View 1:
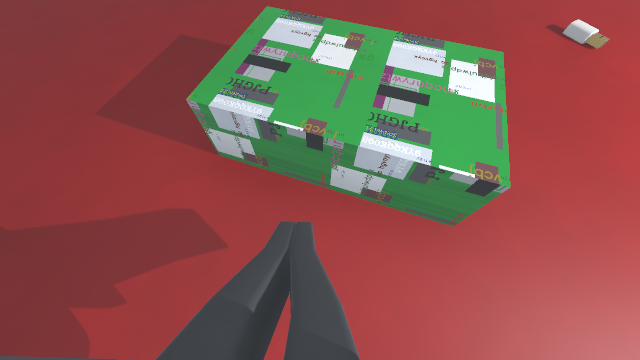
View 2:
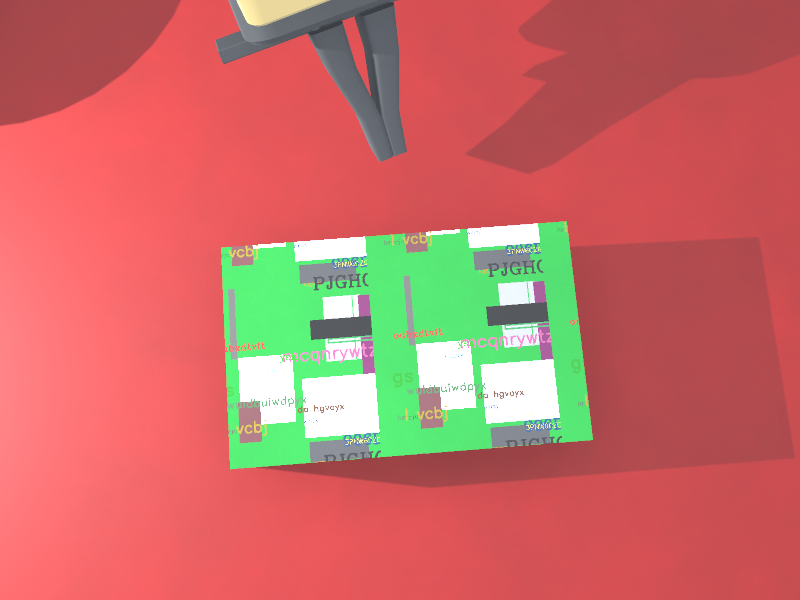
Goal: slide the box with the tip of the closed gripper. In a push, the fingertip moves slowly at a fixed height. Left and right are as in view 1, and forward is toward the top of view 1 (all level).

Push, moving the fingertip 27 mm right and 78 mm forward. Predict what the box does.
It slides along with almost no turn.

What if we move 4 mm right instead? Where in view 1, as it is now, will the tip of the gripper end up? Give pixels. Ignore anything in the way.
(305, 242)

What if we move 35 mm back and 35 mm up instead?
(277, 350)

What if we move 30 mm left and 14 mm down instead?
(233, 250)

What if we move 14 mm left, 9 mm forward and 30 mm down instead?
(275, 241)
